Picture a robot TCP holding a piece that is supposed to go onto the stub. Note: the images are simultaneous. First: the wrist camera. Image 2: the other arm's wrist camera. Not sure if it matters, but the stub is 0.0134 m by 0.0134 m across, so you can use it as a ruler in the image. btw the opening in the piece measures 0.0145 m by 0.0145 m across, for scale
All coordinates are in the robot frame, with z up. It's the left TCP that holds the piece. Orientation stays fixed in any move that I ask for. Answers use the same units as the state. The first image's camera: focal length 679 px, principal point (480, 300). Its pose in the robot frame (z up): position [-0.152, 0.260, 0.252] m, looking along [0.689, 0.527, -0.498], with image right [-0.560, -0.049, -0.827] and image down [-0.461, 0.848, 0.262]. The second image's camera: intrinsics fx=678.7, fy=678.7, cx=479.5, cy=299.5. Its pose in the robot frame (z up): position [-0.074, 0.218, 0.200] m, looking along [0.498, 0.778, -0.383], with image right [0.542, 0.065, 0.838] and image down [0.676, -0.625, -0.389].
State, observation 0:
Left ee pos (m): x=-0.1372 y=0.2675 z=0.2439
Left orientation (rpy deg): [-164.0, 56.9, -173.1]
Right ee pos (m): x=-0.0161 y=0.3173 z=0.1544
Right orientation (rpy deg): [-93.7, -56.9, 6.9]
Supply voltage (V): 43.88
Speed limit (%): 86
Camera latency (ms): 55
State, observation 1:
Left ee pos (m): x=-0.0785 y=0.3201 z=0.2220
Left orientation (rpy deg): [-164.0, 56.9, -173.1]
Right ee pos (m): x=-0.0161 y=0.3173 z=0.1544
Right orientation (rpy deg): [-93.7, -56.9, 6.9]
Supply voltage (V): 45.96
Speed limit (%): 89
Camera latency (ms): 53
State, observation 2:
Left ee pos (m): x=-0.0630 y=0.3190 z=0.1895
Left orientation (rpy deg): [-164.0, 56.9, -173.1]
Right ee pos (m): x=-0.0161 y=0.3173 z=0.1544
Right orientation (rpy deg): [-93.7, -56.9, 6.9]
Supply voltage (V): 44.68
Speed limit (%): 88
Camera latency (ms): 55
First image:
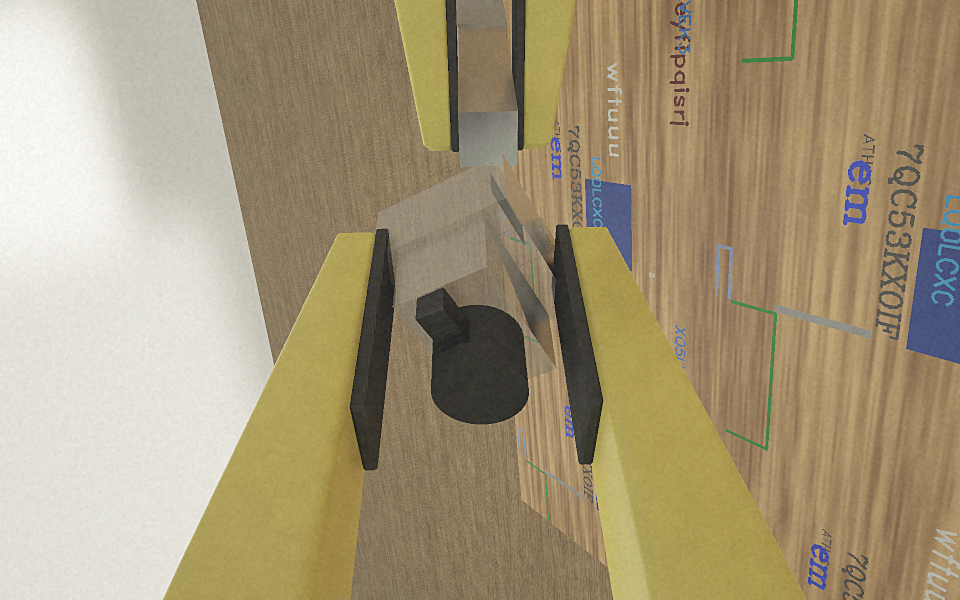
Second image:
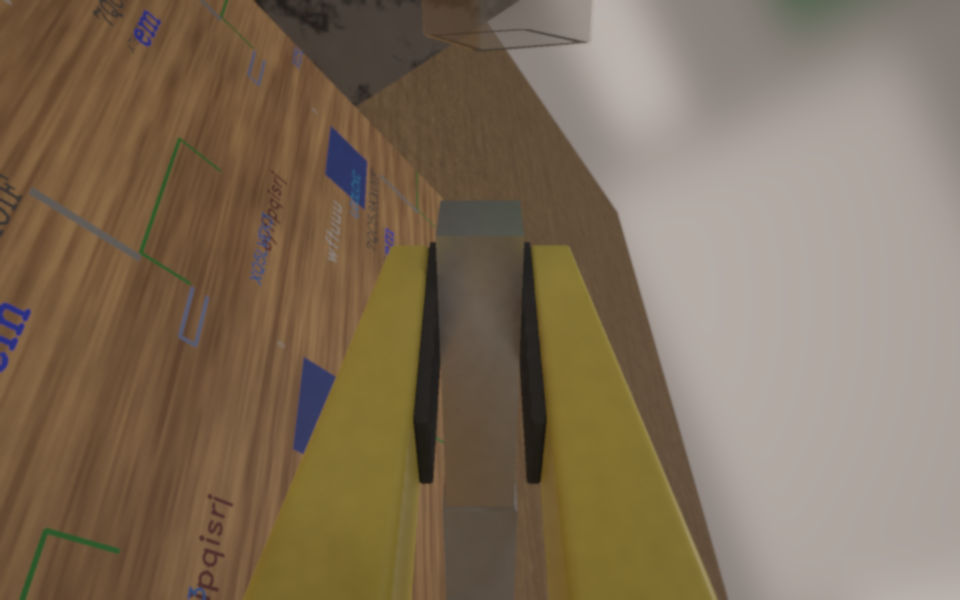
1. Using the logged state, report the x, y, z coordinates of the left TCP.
x=-0.0630 y=0.3190 z=0.1895
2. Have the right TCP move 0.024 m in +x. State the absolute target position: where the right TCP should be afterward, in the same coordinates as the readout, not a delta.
x=0.0079 y=0.3173 z=0.1544
